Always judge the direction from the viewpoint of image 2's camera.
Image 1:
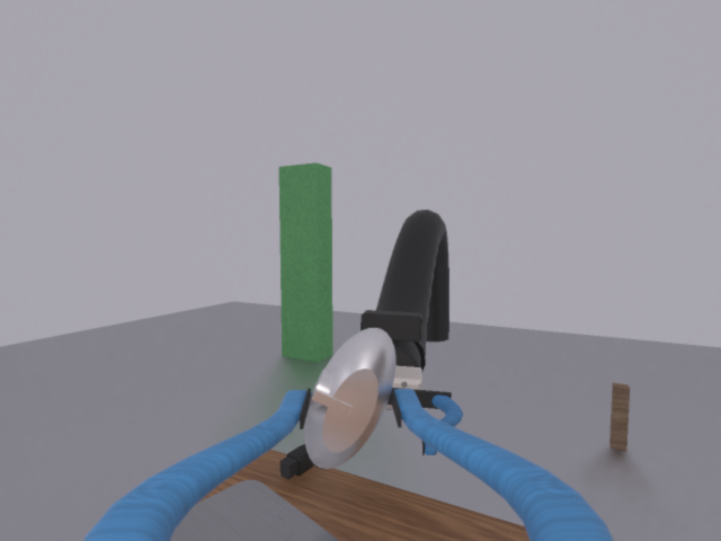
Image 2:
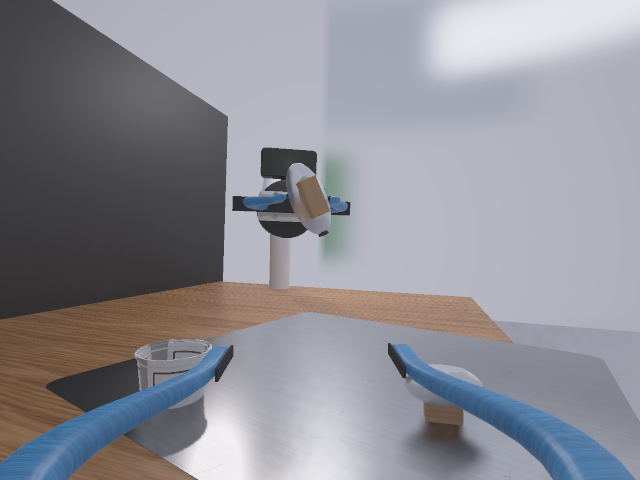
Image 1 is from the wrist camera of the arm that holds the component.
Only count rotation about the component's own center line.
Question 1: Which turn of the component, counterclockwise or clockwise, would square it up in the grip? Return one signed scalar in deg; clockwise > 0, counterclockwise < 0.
25
